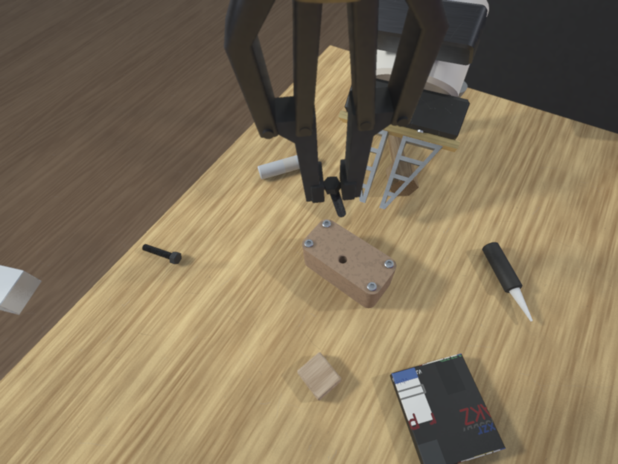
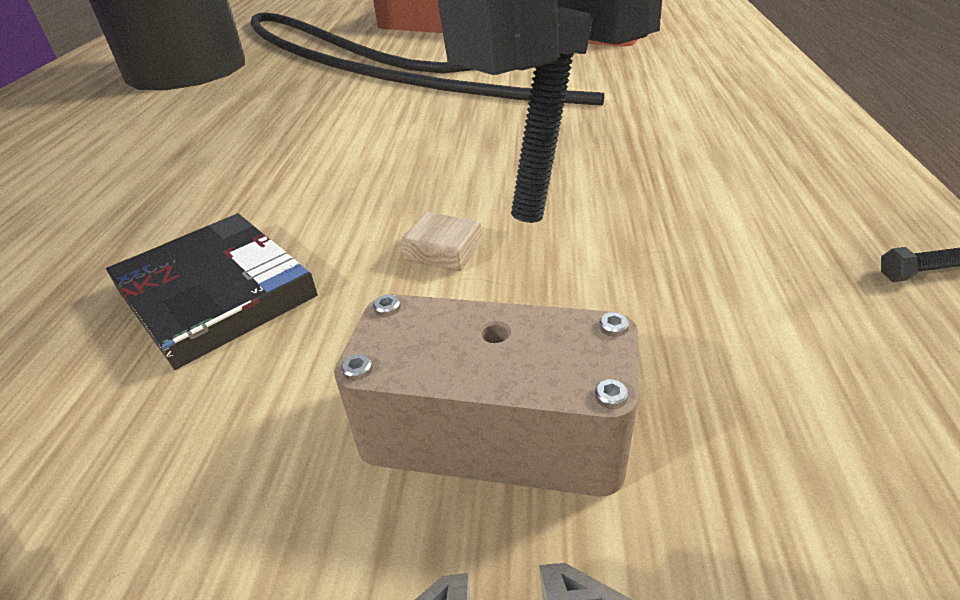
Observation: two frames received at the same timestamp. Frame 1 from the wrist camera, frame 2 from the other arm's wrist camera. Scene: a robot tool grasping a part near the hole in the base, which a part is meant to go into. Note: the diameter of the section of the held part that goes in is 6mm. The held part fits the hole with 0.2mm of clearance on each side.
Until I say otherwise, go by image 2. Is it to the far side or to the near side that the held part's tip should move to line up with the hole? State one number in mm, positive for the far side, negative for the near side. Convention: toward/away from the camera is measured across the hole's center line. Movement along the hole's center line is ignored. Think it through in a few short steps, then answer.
Image 2: tip at (526, 216), hole at (494, 331)
Image 1: tip at (341, 213), hole at (342, 259)
Let g be the gap along the axis, d the offset away from image 2's camera, and s the offset to the right in image 2
s ≈ 7.4 mm
In image 2 it looks 20.3 mm out along the axis: 0.74 g + 0.68 d - 0.02 s = 20.3
In image 1 it looks 29.0 mm out along the axis: 0.45 g - 0.82 d + 0.35 s = 29.0
Solving: g = 38.0 mm, d = -11.3 mm
So: 11.3
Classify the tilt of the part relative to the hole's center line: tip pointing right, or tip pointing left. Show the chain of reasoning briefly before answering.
Tip at (526, 216)
30 mm back along its center line: (558, 35)
If it were straight, that would be at (524, 40)
The difference has a component of 35.1 px right
At about 6.75 px/mm, that's 35.1 / 6.75 = 5.2 mm
Its upper end leans asin(5.2 / 30) = 10° that way, so its tip points left
So: Left
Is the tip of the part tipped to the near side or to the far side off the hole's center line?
Near side
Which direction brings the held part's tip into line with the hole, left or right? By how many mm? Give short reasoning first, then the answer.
Tip at (526, 216), hole at (494, 331)
Gap along the axis ≈ 38.1 mm
Pushed straight in, it lands at (528, 365)
Its miss has a component of 32.6 px right
Scale that way ≈ 4.42 px/mm
Offset = 32.6 / 4.42 = 7.4 mm
So: 7.4 mm left
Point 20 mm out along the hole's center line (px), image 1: (343, 245)
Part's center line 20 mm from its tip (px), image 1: (335, 196)
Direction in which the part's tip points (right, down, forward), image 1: [0.26, 0.49, 0.83]
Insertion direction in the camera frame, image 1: [0.05, 0.52, 0.85]
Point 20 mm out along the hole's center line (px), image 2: (490, 262)
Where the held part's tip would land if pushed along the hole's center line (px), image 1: (340, 242)
